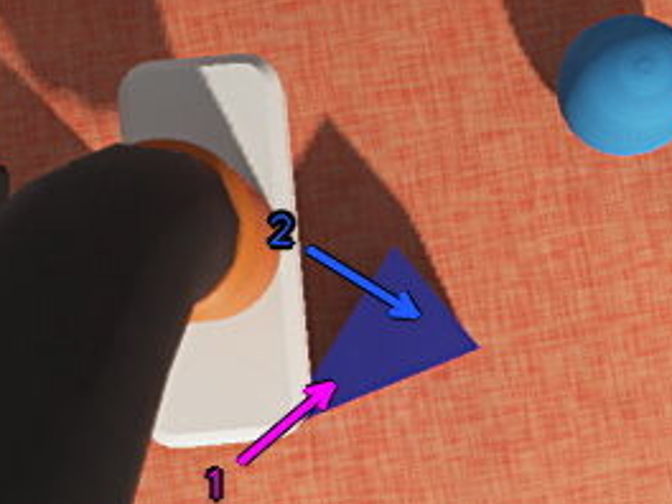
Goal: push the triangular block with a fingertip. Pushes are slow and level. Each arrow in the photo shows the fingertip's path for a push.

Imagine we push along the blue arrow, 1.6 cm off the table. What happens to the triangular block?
It slides, and turns clockwise by about 45° (seen from above).
